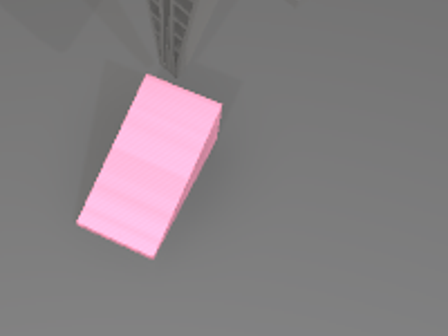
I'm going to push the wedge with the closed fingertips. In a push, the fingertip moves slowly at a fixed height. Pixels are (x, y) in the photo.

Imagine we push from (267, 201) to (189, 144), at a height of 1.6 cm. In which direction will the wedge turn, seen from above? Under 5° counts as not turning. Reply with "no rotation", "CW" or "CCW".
CCW
